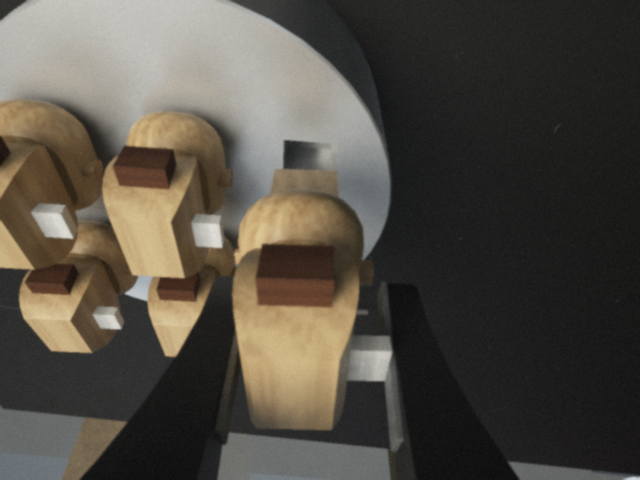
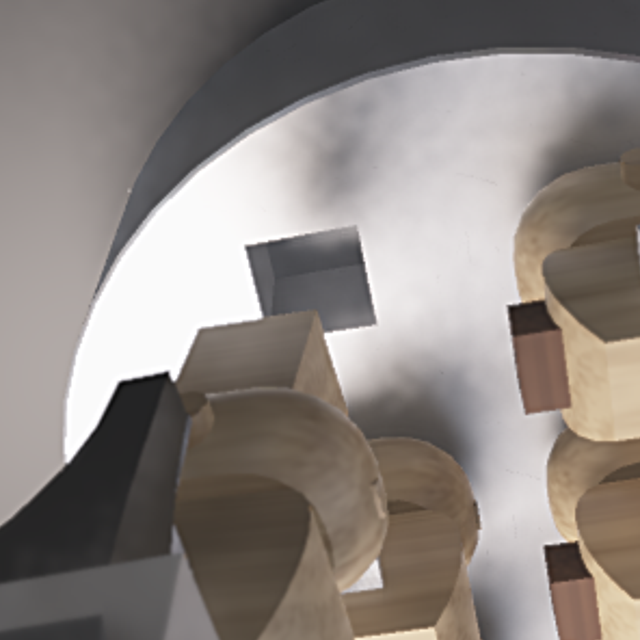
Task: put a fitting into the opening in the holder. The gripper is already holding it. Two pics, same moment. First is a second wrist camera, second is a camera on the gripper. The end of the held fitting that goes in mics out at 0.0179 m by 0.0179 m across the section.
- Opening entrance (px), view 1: (309, 164)
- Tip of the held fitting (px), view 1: (305, 194)
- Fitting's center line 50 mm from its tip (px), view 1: (297, 326)
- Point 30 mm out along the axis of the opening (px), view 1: (306, 225)
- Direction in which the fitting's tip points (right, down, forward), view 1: [0.01, -0.63, 0.77]
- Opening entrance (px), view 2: (311, 285)
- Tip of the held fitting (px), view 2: (275, 367)
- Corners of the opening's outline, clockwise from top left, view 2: (242, 244), (357, 224), (377, 324), (268, 343)
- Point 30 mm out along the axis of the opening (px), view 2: (306, 386)
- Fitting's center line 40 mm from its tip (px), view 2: (212, 552)
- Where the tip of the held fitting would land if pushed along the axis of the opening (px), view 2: (281, 295)
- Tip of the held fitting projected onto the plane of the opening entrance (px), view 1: (307, 151)
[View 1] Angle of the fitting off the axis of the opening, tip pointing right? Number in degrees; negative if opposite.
1
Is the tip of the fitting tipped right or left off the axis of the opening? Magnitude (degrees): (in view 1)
Right, 1 degree
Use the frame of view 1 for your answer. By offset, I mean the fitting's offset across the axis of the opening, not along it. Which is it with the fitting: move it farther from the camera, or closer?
Move it farther from the camera, 5.1 mm.
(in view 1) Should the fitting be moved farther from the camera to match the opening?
Yes
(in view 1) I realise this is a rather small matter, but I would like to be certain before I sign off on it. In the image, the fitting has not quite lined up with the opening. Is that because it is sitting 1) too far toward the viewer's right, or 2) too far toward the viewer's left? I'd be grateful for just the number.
2
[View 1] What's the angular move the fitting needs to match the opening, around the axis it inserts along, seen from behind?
3 degrees clockwise
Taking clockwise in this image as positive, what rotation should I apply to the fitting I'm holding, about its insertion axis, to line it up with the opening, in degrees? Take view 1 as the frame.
+3°
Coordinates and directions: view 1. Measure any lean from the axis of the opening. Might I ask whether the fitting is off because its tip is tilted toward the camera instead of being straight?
No
